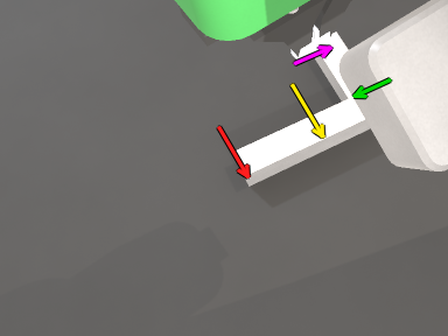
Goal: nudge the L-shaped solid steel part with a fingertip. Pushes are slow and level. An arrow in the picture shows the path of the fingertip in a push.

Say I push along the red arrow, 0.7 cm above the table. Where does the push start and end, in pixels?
From [219, 127] to [247, 176]

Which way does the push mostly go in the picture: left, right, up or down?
down

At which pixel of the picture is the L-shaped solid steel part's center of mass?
[322, 113]

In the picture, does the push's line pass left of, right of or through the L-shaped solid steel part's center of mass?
Left of it

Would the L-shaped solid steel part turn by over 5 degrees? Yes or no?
Yes
